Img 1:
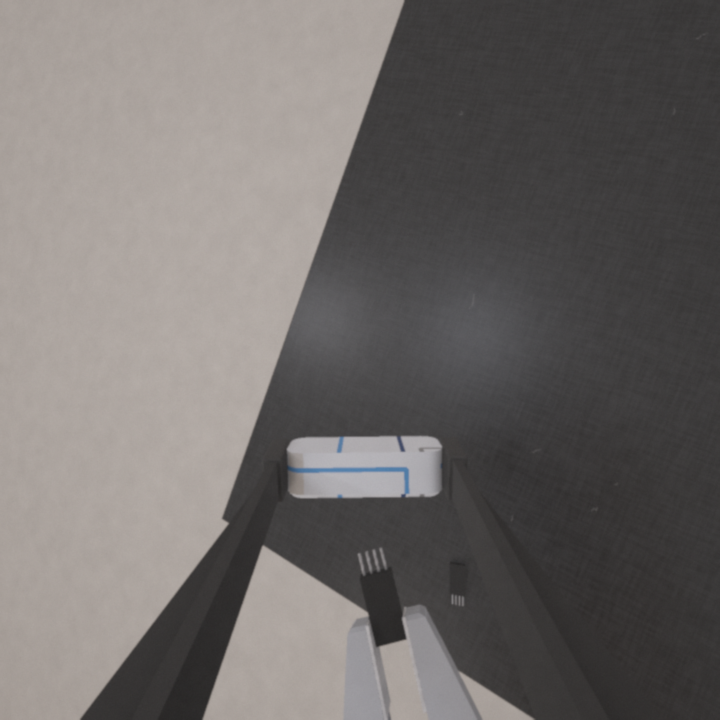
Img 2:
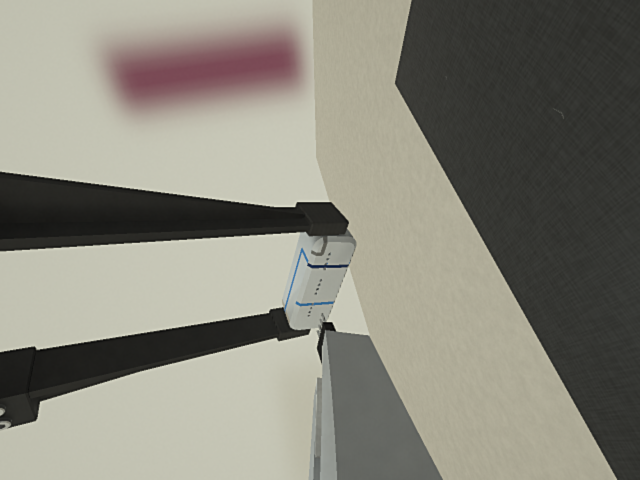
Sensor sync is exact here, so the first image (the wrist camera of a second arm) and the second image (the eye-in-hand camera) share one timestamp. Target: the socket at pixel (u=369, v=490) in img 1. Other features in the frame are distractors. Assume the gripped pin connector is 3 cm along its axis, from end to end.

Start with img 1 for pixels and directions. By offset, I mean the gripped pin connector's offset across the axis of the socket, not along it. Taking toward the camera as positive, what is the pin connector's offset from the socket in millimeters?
6.2 mm
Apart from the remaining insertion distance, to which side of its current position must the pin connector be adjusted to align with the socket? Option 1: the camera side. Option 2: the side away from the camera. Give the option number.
2
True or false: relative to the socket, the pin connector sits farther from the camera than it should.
False
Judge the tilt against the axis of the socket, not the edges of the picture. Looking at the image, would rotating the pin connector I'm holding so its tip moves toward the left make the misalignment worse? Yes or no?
Yes
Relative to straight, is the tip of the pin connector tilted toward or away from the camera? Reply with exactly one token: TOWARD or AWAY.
AWAY
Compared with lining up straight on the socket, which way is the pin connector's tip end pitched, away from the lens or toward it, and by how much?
Away from the lens, 10°
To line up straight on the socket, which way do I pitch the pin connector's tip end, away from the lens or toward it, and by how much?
Toward the lens, 10°
